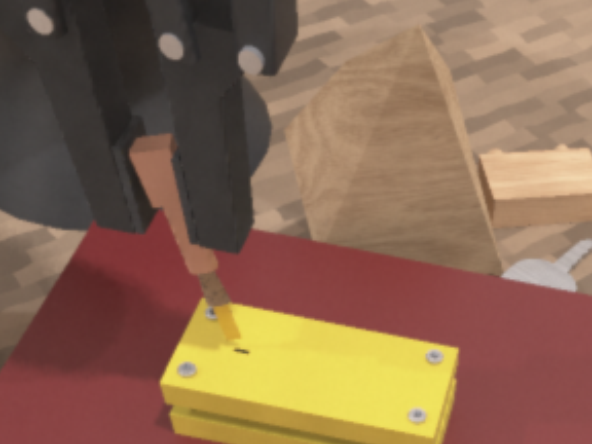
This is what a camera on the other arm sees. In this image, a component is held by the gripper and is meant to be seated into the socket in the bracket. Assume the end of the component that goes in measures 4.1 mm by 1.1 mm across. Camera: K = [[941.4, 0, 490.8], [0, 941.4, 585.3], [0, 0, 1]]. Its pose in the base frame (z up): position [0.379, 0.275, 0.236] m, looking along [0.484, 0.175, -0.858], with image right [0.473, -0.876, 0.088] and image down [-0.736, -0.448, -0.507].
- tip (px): (234, 338)
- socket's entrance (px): (241, 351)
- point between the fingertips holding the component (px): (176, 223)
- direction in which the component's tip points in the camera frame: [0.09, 0.53, 0.84]
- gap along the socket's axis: 3 mm
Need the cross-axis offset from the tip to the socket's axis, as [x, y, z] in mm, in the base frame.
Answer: [-0.6, -2.4, 0.0]
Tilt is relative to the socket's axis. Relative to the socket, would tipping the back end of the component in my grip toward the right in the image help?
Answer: Yes
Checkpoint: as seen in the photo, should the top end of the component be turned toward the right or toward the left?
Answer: right
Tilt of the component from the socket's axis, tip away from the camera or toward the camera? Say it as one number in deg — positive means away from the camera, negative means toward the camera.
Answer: -4
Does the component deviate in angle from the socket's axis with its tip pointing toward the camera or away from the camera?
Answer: toward
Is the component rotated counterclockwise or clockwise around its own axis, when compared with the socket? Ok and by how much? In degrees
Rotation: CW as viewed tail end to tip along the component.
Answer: Unclear from this view: probably between 21° clockwise and 22° counterclockwise. A closer look or another angle would help.
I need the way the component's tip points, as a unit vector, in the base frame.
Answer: [0.06, -0.17, -0.98]
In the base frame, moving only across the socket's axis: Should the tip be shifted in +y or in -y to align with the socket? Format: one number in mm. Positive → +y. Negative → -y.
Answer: -2
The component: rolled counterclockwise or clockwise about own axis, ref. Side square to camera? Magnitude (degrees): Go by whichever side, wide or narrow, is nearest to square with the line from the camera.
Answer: Unclear from this view: probably between 30° clockwise and 13° counterclockwise. I'd look again from closer, or from another side.
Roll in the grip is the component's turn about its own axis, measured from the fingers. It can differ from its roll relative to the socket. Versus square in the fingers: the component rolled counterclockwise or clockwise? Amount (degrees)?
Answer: Hard to tell from this view: probably between 22° clockwise and 20° counterclockwise. A closer look or another angle would help.
